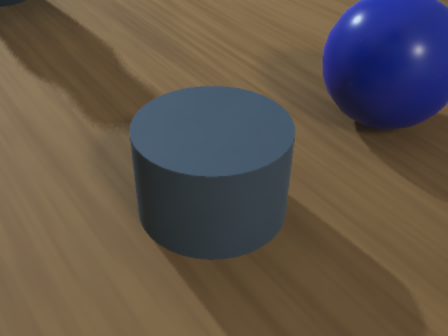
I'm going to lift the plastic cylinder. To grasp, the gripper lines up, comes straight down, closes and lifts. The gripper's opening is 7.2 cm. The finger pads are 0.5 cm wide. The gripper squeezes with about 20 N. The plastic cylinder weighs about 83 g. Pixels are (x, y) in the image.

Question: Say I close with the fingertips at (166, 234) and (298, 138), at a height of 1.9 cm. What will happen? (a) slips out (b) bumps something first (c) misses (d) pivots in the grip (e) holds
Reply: e
